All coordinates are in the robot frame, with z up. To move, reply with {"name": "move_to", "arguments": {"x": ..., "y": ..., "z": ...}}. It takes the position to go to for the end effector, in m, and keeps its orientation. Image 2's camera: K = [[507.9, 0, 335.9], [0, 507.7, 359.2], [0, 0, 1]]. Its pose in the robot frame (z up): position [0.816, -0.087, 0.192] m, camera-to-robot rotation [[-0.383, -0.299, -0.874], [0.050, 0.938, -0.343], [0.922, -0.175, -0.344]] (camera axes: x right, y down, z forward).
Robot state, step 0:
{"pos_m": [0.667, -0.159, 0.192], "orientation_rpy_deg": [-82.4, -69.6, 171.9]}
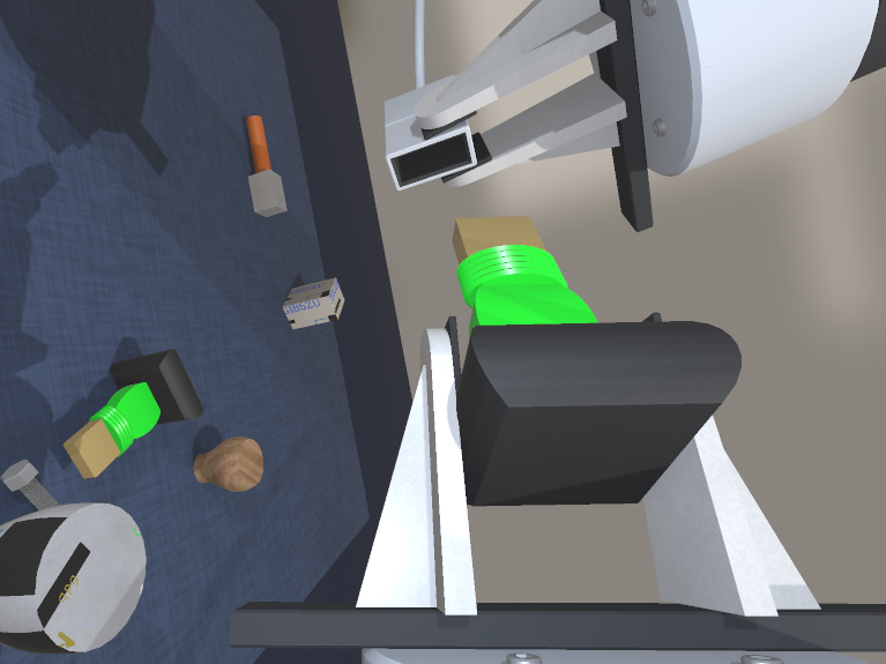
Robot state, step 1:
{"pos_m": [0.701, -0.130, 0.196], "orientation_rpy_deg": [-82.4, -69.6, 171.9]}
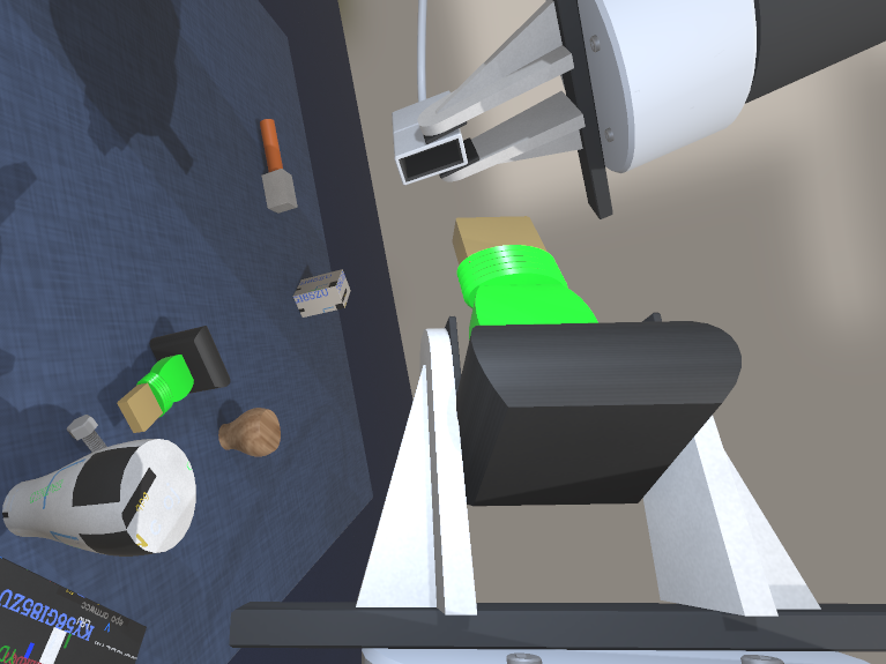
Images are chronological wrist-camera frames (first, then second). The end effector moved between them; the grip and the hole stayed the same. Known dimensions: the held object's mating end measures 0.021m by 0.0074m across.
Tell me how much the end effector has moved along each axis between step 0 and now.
[0.034, 0.029, 0.004]

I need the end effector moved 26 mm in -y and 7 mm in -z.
{"name": "move_to", "arguments": {"x": 0.701, "y": -0.156, "z": 0.189}}
